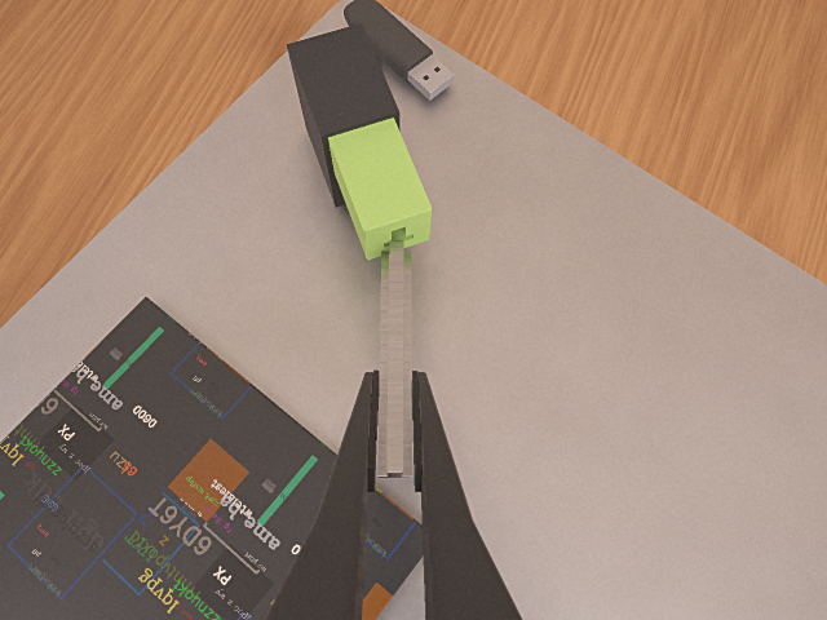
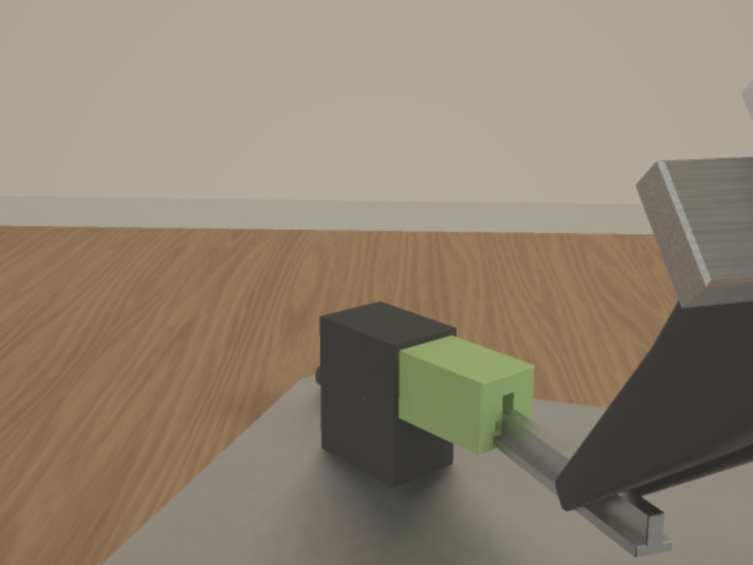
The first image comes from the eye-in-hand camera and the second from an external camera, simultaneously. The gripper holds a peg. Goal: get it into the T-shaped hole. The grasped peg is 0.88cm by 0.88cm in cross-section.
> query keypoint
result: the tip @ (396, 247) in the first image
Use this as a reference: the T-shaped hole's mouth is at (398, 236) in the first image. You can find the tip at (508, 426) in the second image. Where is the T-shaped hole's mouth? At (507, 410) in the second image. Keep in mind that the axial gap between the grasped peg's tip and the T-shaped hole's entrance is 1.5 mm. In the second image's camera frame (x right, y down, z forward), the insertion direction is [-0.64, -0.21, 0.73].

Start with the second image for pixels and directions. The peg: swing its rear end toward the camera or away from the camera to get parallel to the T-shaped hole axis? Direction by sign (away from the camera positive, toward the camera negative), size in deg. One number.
19

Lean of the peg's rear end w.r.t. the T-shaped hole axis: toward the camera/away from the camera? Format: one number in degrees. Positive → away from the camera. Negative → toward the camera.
-19

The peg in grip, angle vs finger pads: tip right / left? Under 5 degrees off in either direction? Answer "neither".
neither

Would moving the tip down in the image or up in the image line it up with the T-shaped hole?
up

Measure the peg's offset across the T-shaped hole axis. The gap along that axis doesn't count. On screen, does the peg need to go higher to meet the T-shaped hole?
Yes

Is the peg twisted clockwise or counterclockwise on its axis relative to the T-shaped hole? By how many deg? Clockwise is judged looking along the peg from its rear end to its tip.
clockwise, 1 degree

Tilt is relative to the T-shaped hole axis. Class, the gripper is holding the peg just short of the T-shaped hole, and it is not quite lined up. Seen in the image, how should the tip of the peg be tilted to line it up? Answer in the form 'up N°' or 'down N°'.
down 7°

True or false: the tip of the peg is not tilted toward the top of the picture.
False
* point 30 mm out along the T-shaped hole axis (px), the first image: (436, 330)
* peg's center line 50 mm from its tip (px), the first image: (395, 417)
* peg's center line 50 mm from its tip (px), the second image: (614, 504)
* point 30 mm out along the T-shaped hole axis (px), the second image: (600, 448)
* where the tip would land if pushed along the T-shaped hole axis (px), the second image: (503, 424)
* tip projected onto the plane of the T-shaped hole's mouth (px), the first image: (394, 243)
